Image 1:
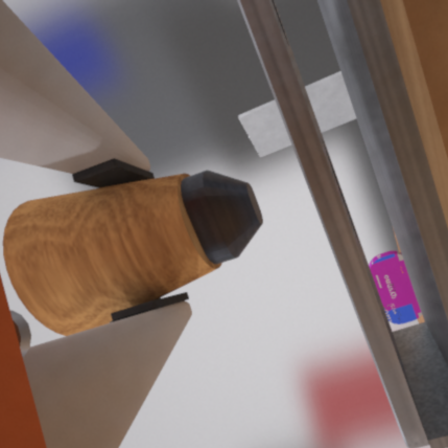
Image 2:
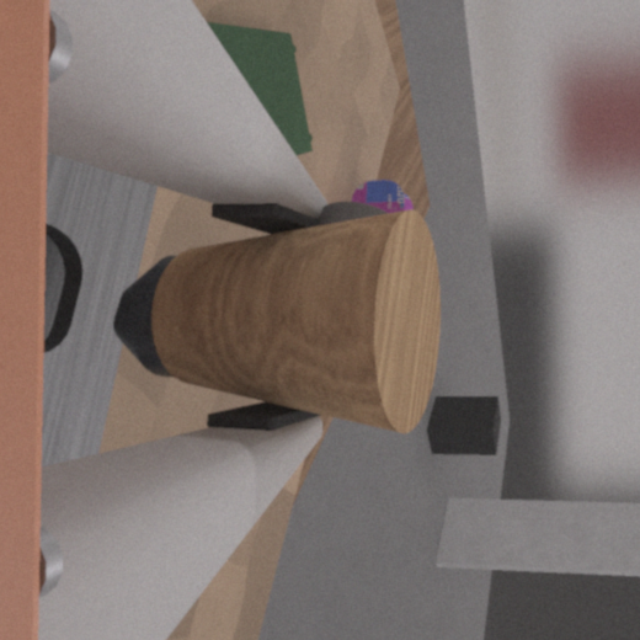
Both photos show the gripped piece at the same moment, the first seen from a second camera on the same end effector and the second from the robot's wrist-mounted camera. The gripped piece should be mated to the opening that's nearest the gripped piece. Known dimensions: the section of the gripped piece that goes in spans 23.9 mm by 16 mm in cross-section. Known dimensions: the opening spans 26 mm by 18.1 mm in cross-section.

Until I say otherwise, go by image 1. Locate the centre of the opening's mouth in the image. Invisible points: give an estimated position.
x=323, y=198

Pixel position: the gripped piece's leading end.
x=255, y=203

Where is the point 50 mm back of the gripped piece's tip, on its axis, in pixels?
x=87, y=259

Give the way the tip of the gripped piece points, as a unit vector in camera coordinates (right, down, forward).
[0.94, -0.29, -0.16]

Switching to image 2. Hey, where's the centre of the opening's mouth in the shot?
x=39, y=287

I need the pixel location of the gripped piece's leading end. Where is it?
x=131, y=314

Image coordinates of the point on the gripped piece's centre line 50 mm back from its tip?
x=373, y=320

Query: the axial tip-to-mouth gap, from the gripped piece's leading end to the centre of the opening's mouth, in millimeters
17.1 mm

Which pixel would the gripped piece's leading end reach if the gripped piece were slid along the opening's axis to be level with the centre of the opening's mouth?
x=54, y=316

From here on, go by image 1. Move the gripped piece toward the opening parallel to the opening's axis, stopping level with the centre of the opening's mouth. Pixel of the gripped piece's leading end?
x=317, y=179

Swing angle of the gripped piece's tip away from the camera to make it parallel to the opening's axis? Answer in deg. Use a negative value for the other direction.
-1

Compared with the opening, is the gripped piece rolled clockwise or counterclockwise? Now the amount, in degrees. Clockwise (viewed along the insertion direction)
Clockwise, 3°

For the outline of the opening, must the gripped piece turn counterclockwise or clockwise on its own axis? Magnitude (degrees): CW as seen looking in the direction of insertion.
Counterclockwise, 3°

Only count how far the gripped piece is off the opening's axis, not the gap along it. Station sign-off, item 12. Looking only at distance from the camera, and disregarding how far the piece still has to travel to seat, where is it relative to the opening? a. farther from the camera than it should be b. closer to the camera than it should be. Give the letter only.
a

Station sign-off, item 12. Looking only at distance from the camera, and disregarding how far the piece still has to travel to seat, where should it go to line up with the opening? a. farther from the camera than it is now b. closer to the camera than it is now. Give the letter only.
b

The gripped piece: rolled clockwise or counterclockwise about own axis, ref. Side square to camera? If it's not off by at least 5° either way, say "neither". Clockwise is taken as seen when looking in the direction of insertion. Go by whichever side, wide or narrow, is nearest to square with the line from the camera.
Clockwise

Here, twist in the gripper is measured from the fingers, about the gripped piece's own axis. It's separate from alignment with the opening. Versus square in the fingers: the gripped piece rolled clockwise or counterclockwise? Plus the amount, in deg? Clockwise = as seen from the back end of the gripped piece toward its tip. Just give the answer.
Clockwise, 20°

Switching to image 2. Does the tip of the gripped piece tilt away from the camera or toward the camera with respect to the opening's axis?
Away

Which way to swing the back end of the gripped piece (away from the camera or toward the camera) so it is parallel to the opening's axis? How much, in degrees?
Away, 2°

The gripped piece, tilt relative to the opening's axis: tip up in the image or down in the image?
Up
